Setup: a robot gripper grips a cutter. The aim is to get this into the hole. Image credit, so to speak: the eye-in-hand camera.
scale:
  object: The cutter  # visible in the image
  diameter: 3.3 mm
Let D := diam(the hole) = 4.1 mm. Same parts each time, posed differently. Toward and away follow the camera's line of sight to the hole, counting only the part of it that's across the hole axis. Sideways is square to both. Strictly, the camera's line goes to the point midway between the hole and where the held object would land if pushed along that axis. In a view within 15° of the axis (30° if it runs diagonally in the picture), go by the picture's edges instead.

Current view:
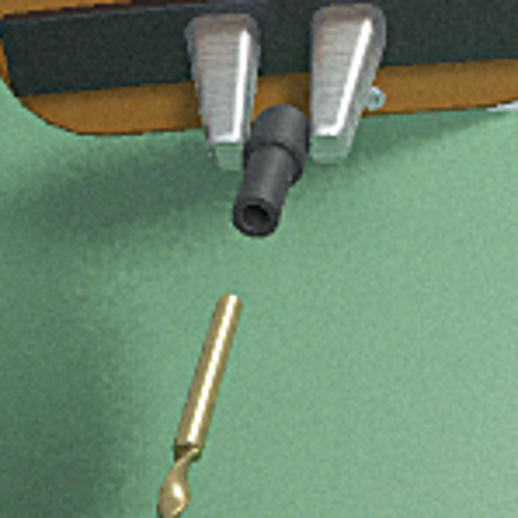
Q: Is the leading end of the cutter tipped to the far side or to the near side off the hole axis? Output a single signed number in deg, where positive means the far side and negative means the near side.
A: 0
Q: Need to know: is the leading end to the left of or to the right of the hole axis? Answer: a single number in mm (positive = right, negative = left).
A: +0.2

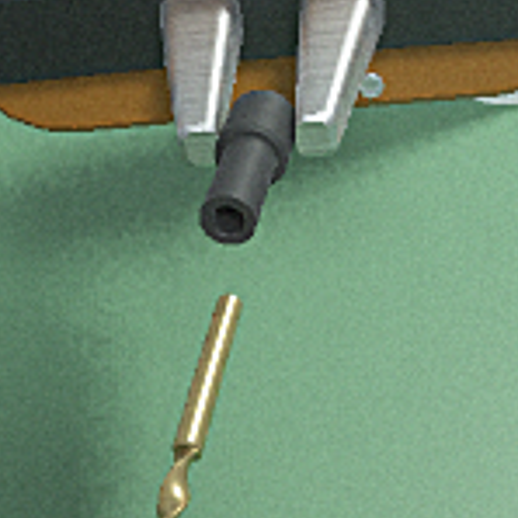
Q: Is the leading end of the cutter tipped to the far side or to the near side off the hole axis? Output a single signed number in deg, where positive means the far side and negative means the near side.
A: 0
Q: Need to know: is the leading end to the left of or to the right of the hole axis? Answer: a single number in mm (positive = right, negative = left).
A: +3.4

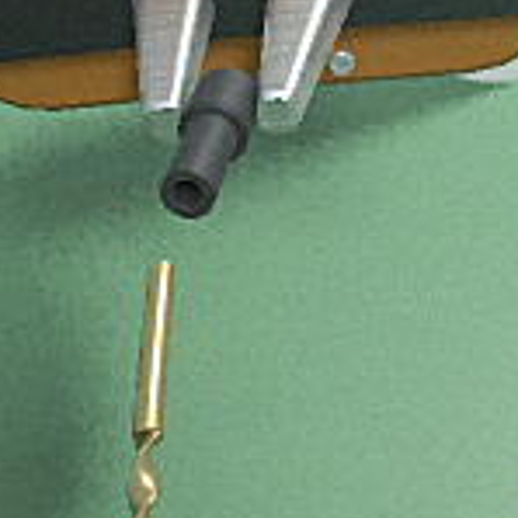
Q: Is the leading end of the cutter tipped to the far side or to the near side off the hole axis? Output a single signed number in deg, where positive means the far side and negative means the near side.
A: -1
